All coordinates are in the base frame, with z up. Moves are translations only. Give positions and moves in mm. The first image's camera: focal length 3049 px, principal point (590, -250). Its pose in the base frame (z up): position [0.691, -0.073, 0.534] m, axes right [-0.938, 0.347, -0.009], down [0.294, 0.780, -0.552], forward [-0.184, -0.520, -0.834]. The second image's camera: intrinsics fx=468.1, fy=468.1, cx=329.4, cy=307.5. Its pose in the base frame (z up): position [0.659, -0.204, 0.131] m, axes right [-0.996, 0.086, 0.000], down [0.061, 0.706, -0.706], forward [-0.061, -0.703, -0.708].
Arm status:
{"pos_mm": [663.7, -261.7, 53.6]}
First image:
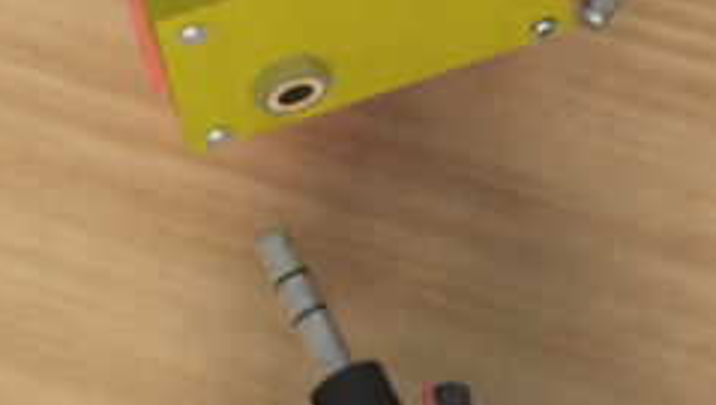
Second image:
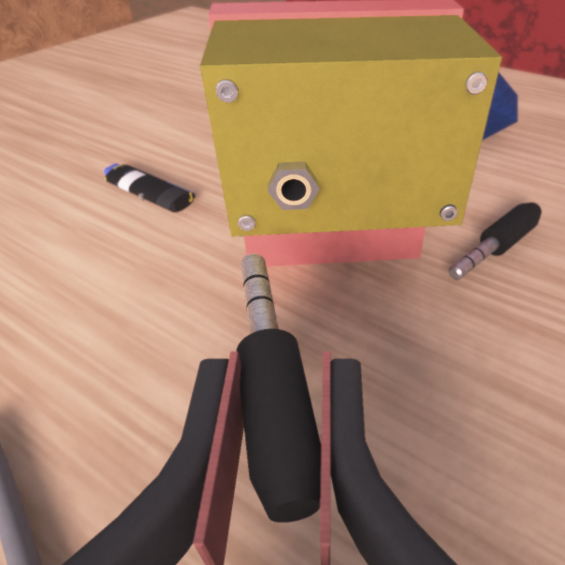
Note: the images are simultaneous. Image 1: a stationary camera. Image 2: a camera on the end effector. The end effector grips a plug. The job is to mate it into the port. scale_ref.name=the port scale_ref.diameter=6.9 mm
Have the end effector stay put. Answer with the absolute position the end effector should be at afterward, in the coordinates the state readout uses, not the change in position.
[663.7, -261.7, 53.6]
